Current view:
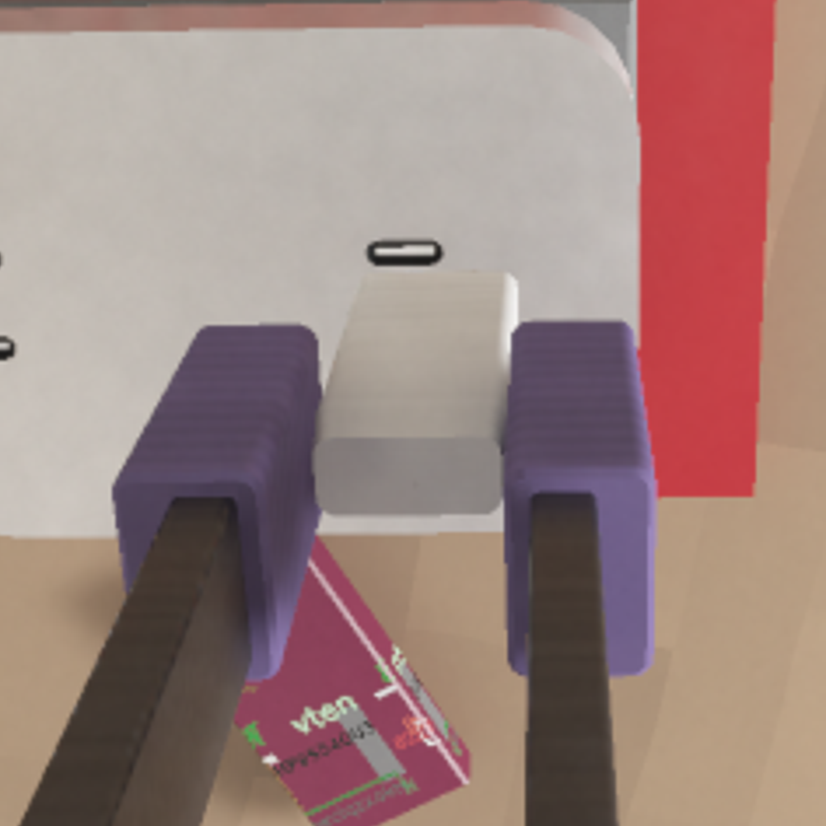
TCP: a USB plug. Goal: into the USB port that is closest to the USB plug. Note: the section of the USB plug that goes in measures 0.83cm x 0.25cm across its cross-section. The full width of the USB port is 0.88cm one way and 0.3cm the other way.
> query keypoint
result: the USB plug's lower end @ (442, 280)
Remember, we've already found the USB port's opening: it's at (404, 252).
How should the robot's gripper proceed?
Move the USB plug 4.5 mm left and 5.4 mm farther from the camera. Then guide it straight in.
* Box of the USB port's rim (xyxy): [366, 240, 443, 265]
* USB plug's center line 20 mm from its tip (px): (429, 355)
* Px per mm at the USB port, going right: 8.9
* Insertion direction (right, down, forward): [0.01, -0.40, 0.92]
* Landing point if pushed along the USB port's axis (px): (454, 216)
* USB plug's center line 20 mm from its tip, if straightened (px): (429, 355)
